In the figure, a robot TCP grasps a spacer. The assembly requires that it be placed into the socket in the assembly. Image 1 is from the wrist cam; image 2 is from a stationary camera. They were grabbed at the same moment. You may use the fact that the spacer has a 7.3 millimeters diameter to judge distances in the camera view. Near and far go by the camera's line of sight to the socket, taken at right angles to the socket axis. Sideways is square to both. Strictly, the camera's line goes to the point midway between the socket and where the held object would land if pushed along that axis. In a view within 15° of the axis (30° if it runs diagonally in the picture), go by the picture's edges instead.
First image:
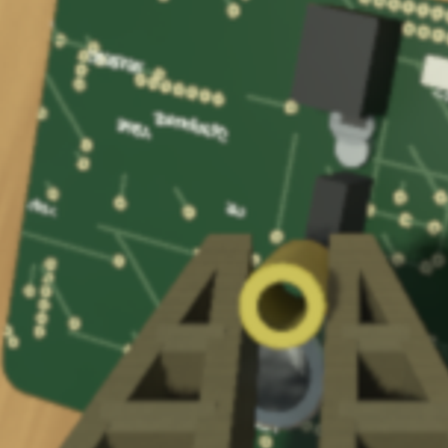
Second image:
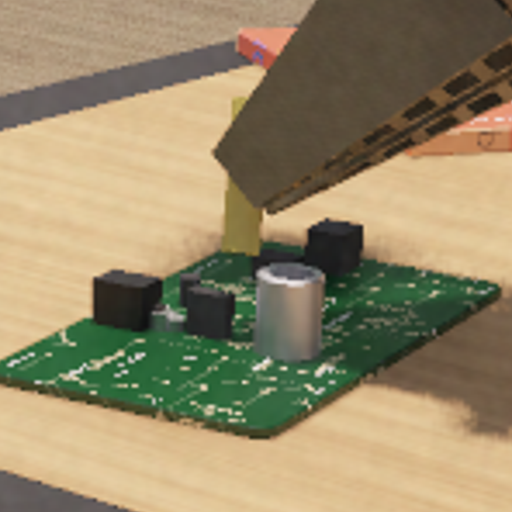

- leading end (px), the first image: (302, 274)
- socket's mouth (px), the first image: (273, 372)
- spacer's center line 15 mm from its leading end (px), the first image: (292, 289)
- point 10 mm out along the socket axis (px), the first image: (232, 392)
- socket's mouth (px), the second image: (291, 273)
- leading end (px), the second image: (240, 253)
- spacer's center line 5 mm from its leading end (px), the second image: (242, 226)
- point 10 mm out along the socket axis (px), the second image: (294, 221)
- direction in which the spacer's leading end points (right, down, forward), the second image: [-0.08, 1.00, -0.05]
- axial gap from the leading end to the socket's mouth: 1 mm
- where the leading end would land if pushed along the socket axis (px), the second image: (240, 260)
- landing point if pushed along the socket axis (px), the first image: (307, 272)
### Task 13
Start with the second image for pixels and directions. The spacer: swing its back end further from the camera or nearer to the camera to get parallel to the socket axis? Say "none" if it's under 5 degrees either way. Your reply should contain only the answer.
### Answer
nearer
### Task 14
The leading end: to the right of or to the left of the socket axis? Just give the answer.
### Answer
left
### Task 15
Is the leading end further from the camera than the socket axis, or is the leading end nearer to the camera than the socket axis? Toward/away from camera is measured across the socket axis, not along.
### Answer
further
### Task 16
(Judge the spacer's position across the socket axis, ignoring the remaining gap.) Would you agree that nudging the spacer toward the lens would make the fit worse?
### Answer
No
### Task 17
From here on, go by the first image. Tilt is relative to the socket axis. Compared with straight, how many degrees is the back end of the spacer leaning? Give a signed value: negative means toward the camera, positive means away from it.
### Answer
-19°
